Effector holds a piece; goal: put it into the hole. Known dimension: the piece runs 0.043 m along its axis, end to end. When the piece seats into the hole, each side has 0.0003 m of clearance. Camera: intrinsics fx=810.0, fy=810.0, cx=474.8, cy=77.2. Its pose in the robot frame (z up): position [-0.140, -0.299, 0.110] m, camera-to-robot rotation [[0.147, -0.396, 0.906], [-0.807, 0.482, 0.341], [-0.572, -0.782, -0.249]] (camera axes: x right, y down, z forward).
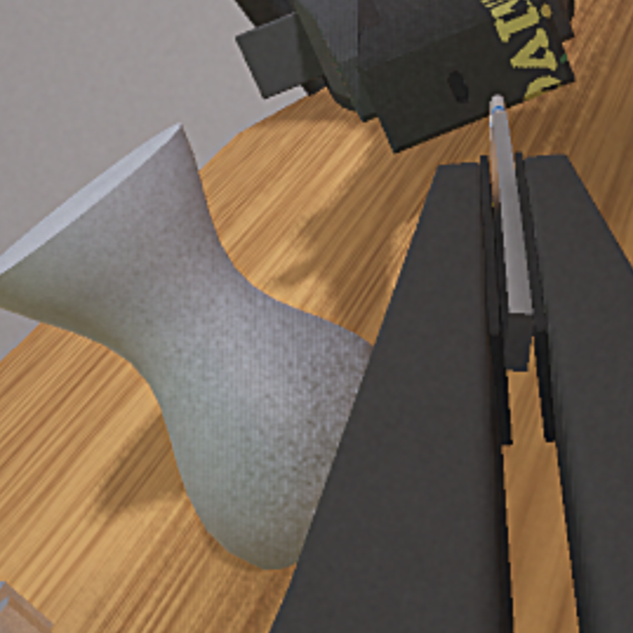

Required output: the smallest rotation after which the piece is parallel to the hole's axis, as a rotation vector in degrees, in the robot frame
[-3, 10, 12]
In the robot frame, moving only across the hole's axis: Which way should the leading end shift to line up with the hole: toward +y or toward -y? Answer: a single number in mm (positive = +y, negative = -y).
3.6
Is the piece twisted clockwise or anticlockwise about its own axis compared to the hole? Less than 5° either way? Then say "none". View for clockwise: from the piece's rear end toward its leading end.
Clockwise
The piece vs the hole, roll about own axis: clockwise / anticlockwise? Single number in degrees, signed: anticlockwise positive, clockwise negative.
-24.0
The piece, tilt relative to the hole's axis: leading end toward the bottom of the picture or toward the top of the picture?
Up
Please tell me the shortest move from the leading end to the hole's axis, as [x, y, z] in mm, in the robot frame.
[-1.2, 3.6, 0.4]
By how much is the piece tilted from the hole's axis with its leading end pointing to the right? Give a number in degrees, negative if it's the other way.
4.0
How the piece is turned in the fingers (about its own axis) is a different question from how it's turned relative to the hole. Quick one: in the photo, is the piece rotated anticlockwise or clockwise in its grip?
It's rotated clockwise in its grip.
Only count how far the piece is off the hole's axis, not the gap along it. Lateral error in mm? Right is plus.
3.3 mm
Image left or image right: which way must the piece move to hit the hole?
Image left
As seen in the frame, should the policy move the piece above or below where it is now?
Below
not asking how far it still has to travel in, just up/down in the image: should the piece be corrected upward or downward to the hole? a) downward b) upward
a
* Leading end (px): (496, 110)
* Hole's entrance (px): (459, 88)
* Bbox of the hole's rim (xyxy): [448, 72, 470, 103]
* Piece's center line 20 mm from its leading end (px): (504, 195)
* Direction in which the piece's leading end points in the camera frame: [-0.02, -0.46, 0.89]
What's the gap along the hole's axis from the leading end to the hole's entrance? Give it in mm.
Can't tell exactly from nearly end-on: roughly 19 to 34 mm. A side view would settle it.
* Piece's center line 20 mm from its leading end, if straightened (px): (518, 152)
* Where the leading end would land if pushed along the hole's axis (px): (479, 77)
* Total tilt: 16.1°
